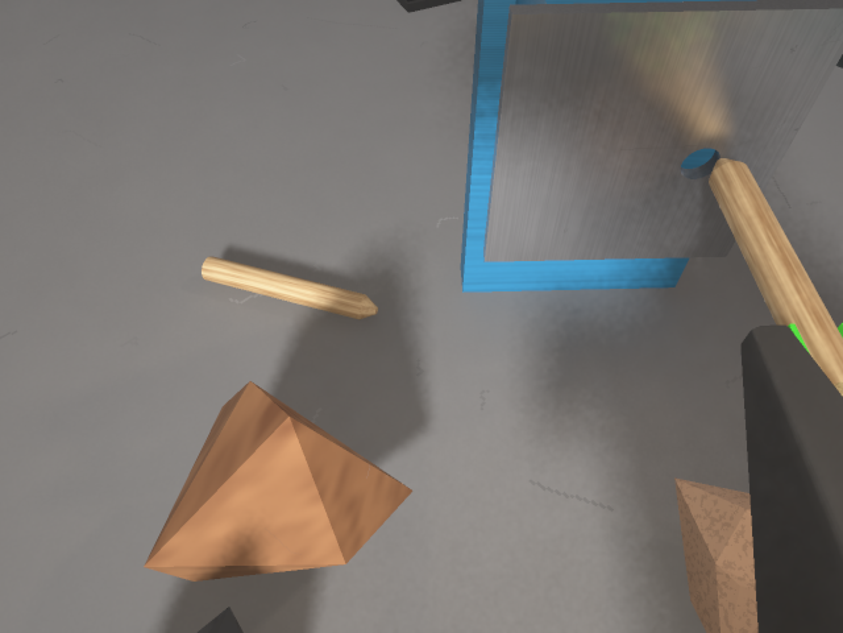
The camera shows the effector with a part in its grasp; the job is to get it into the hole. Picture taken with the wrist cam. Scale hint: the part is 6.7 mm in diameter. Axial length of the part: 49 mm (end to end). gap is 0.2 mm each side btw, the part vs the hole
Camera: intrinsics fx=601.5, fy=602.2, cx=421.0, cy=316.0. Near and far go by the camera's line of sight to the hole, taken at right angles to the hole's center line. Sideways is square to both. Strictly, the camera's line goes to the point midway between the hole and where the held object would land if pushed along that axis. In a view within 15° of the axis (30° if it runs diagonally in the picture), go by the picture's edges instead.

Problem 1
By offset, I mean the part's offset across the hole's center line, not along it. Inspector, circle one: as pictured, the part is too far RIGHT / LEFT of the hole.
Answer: Right
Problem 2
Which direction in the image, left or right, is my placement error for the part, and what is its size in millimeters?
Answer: Right, 3 mm
